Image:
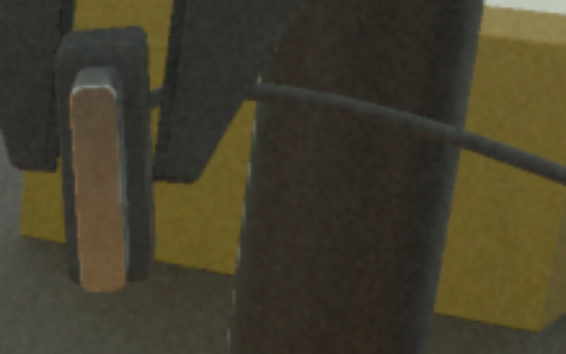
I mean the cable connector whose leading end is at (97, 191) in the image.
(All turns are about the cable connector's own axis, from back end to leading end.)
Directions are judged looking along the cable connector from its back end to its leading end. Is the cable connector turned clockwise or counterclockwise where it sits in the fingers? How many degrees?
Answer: clockwise, 8.7 degrees
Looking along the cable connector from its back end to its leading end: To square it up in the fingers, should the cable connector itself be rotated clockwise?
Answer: no
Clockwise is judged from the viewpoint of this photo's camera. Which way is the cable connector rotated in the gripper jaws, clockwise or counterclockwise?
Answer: counterclockwise
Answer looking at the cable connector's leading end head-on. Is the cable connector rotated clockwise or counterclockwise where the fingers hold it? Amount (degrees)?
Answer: counterclockwise, 8.7 degrees
